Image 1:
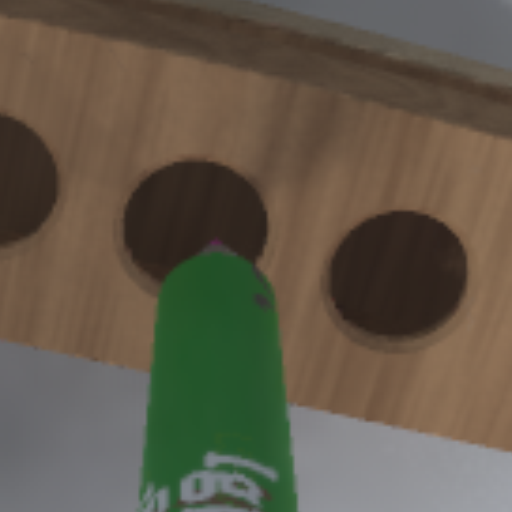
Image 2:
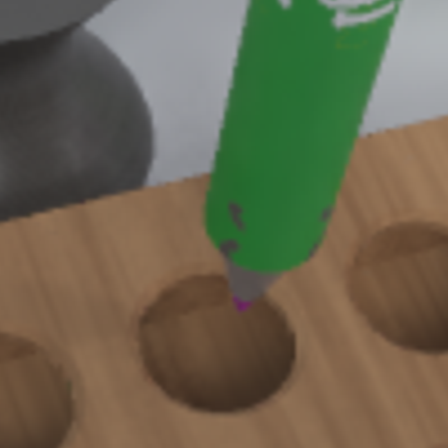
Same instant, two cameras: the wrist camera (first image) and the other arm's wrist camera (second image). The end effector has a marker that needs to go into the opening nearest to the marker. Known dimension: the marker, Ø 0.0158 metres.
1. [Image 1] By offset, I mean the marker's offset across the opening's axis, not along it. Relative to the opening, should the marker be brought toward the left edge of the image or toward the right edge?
It should be brought toward the left edge.
